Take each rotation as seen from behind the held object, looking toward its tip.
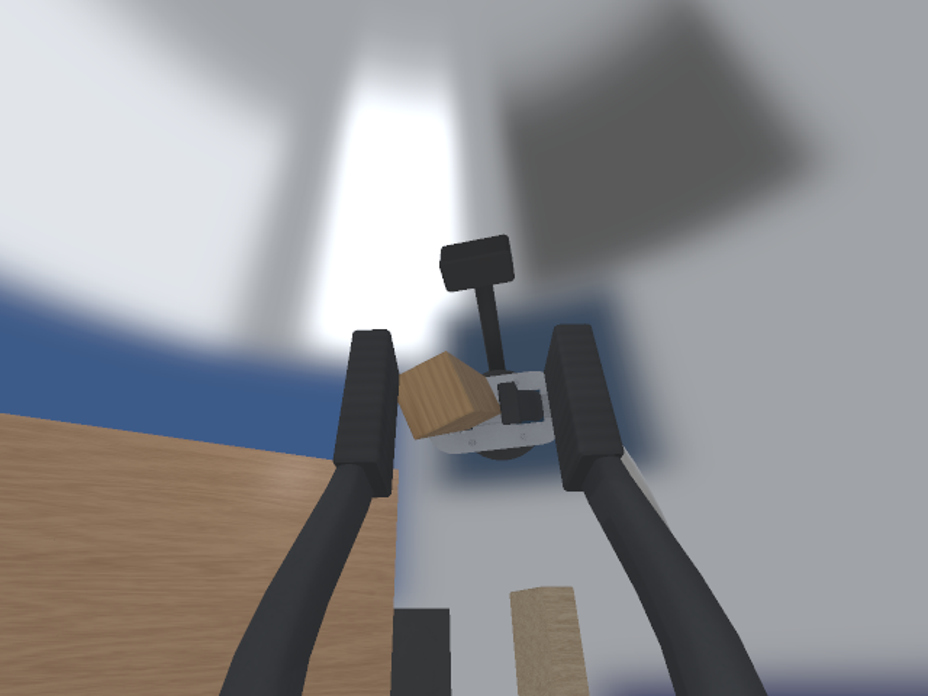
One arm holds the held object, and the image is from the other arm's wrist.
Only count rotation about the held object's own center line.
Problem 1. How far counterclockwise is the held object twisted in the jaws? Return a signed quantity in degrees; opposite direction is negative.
-19
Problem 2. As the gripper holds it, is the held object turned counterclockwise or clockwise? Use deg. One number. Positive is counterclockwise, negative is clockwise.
-19
